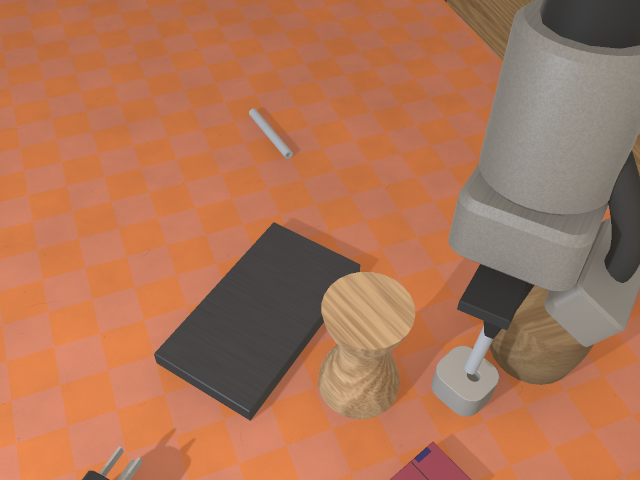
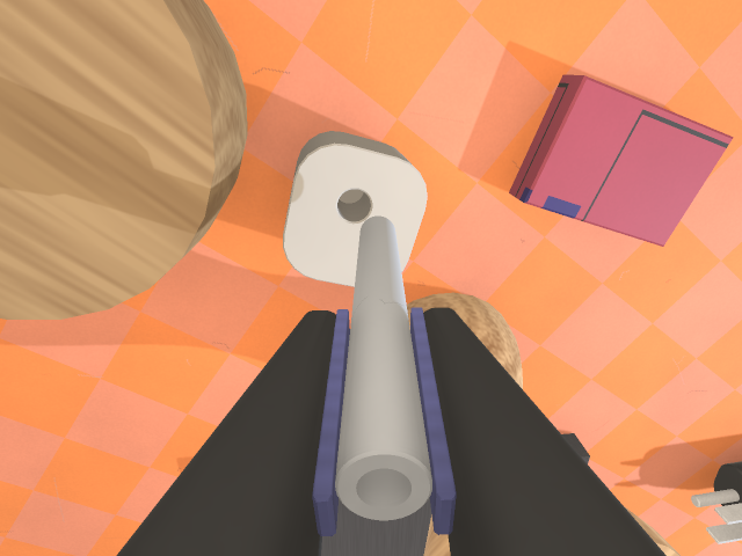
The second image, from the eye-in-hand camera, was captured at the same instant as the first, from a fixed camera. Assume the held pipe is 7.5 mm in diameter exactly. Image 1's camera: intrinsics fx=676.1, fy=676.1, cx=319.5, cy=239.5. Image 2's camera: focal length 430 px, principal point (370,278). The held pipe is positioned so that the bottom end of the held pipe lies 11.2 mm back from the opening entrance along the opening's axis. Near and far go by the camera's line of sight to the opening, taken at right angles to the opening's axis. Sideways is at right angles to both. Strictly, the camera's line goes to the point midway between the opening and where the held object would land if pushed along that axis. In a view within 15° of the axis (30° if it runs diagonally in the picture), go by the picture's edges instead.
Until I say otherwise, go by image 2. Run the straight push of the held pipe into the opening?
No. Tilt the held pipe's back end 6° right and 4° to the far side, pivoting on its tip. Shift the held pipe 3 mm left and 4 mm to the near side. Then guide it straight in.
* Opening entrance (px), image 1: (473,375)
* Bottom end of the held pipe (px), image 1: (470,368)
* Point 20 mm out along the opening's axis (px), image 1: (480,358)
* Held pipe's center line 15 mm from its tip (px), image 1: (478,353)
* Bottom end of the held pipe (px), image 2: (377,233)
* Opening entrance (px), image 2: (354,206)
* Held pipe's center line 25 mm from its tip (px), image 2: (379,282)
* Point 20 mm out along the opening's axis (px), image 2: (363,237)
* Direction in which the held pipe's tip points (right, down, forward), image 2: [0.01, -0.41, 0.91]
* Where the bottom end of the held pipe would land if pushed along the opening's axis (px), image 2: (371,216)
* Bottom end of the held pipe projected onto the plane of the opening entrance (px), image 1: (467,378)
